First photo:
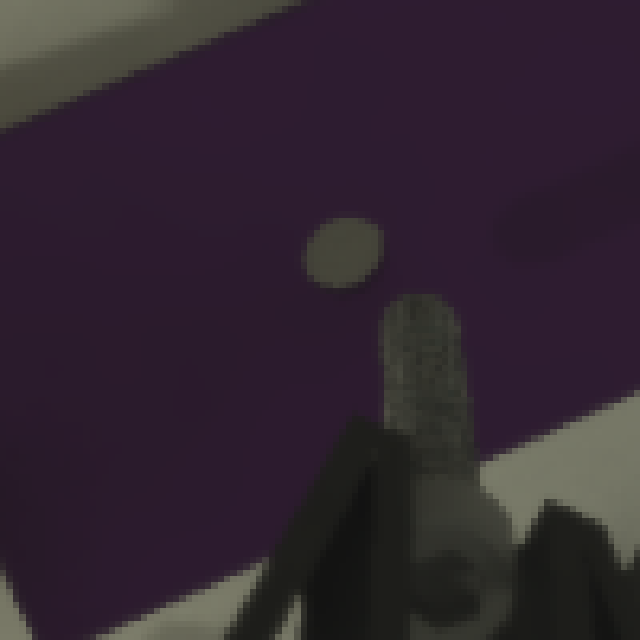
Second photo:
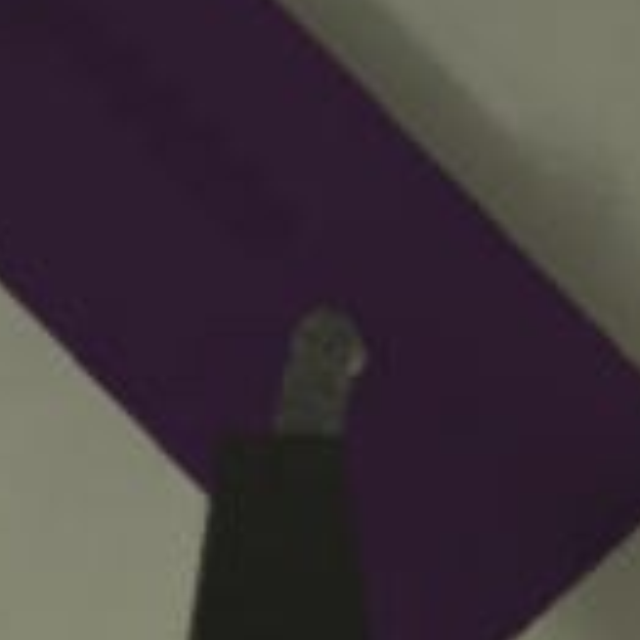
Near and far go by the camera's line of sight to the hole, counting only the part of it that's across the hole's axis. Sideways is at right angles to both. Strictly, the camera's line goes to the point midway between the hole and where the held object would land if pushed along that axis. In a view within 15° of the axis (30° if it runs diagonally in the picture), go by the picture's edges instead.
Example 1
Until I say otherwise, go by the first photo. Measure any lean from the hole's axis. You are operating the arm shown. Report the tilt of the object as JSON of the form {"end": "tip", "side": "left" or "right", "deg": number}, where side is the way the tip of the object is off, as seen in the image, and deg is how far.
{"end": "tip", "side": "right", "deg": 9}

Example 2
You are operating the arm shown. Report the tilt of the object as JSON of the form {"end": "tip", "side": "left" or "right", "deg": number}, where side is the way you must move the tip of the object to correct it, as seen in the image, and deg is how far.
{"end": "tip", "side": "left", "deg": 9}

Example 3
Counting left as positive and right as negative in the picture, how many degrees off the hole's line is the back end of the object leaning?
9°

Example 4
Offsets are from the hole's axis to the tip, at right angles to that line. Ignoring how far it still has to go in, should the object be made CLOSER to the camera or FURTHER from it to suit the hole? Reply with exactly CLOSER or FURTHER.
CLOSER

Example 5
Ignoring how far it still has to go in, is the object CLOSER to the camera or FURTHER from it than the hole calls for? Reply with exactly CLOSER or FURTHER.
FURTHER

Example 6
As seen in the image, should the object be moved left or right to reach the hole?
Left

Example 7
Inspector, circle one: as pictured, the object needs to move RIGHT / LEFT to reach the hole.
Left

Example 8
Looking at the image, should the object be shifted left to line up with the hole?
Yes

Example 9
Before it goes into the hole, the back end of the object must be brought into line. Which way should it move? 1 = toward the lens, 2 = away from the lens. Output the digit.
2

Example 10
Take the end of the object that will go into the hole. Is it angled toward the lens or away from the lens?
Away from the lens
